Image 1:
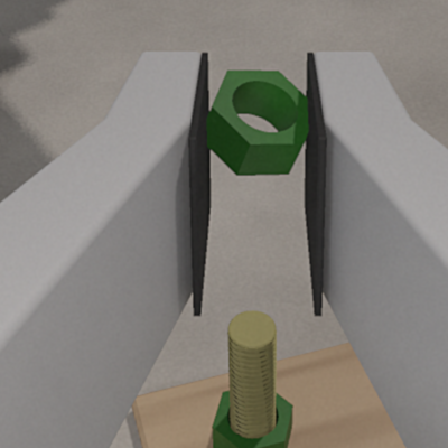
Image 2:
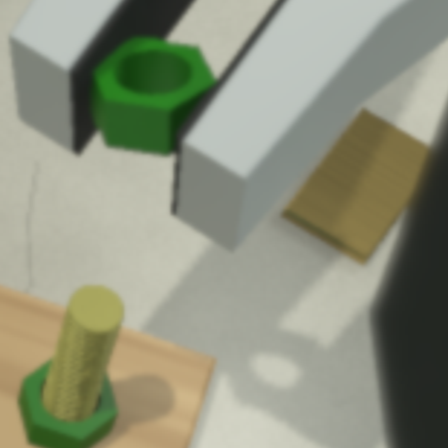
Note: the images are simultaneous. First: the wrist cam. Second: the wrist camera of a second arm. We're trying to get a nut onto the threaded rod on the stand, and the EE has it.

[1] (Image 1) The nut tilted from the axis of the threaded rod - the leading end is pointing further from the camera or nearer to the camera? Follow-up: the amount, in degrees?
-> 8° further
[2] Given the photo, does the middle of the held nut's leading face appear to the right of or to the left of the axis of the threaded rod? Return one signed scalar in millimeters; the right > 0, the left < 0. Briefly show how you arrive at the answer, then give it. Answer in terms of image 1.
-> Leading end at (250, 139), threaded rod at (252, 328)
Gap along the axis ≈ 39.6 mm
Pushed straight on, it lands at (252, 328)
Its miss has a component of 0.2 px to the right
Scale that way ≈ 6.27 px/mm
Offset = 0.2 / 6.27 = 0.0 mm
Final answer: 0.0
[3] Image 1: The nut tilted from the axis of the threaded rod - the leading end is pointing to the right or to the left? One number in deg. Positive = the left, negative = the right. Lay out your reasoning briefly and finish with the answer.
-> Leading end at (250, 139)
10 mm back along its center line: (272, 89)
If it were straight, that would be at (250, 80)
The difference has a component of 21.8 px to the right
At about 7.77 px/mm, that's 21.8 / 7.77 = 2.8 mm
Its upper end leans asin(2.8 / 10) = 16° that way, so its leading end points to the left
Final answer: 16
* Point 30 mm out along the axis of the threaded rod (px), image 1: (251, 190)
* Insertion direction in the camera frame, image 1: [0.00, 0.76, 0.64]
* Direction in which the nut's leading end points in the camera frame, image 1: [-0.28, 0.64, 0.71]
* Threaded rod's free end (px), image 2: (96, 307)
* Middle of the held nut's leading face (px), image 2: (151, 121)
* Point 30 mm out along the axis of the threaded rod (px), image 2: (137, 172)
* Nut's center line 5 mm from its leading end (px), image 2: (152, 85)
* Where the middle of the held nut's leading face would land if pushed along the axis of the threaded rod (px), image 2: (96, 307)
